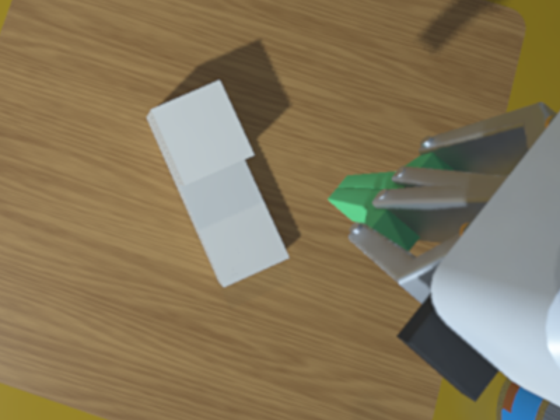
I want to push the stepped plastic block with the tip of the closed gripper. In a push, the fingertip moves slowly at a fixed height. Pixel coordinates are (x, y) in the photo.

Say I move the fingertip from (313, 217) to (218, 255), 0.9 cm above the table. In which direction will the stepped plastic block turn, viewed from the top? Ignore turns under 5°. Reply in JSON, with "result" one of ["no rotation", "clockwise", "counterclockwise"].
{"result": "clockwise"}
